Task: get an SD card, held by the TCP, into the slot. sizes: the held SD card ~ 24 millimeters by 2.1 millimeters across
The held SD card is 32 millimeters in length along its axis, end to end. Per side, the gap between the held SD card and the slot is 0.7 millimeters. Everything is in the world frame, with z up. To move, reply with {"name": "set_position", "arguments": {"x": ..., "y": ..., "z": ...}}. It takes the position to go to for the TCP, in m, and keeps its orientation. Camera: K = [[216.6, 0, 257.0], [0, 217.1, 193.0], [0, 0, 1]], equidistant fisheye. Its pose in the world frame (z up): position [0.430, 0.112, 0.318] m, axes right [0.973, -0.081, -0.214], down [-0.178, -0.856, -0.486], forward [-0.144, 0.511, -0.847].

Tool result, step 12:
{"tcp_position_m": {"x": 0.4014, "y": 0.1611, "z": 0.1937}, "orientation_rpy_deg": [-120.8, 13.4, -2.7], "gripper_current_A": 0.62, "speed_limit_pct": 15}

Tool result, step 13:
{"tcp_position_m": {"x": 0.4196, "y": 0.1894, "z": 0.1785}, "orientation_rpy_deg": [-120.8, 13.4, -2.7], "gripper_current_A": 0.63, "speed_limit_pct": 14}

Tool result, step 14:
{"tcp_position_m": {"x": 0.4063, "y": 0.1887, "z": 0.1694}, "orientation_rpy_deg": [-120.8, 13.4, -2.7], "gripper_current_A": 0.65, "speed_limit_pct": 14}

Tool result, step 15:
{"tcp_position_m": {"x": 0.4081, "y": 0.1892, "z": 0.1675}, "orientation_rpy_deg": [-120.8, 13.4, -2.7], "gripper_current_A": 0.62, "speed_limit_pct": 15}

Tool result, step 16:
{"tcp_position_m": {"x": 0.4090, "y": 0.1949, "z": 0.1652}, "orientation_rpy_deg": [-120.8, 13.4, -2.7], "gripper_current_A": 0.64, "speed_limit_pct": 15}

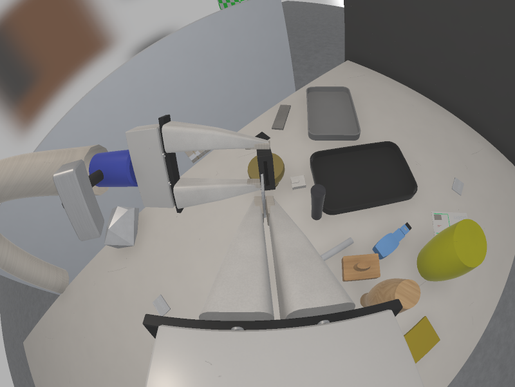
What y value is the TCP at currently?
0.1949 m
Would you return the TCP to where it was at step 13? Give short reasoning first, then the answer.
Now at {"x": 0.4090, "y": 0.1949, "z": 0.1652}
Move by {"x": 0.0106, "y": -0.0055, "z": 0.0133}
x: 0.4090 + 0.0106 = 0.4196
y: 0.1949 - 0.0055 = 0.1894
z: 0.1652 + 0.0133 = 0.1785
Answer: {"name": "set_position", "arguments": {"x": 0.4196, "y": 0.1894, "z": 0.1785}}
